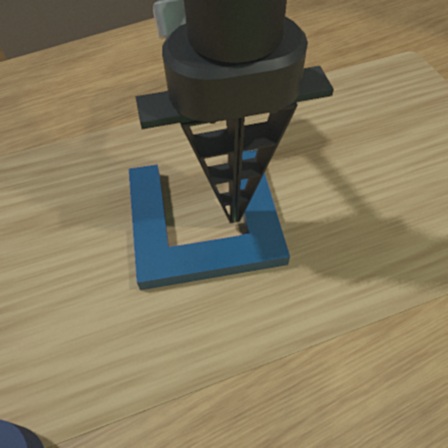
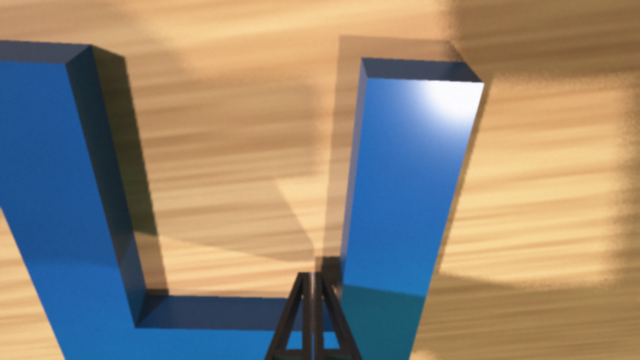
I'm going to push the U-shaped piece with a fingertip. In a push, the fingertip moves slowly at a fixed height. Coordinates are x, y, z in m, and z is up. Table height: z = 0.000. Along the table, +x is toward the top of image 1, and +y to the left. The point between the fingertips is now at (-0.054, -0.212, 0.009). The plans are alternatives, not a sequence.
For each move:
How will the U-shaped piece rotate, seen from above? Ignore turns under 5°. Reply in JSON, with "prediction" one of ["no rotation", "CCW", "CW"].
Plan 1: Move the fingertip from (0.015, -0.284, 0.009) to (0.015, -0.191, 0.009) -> {"prediction": "CCW"}
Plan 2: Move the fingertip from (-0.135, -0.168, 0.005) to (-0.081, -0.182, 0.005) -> {"prediction": "no rotation"}
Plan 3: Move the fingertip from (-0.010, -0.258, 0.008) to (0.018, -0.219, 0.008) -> {"prediction": "CCW"}
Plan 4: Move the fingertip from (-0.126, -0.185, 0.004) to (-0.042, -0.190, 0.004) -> {"prediction": "no rotation"}
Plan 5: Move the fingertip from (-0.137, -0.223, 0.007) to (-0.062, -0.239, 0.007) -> {"prediction": "CCW"}
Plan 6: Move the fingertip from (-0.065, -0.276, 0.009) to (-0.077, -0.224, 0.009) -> {"prediction": "CW"}
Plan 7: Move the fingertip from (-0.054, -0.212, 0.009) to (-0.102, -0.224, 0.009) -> {"prediction": "CW"}
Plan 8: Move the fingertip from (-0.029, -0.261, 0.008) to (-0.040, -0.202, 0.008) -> {"prediction": "CCW"}
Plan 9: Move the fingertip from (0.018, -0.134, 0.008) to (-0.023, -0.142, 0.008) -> {"prediction": "CCW"}
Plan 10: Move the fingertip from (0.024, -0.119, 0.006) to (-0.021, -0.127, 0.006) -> {"prediction": "CCW"}
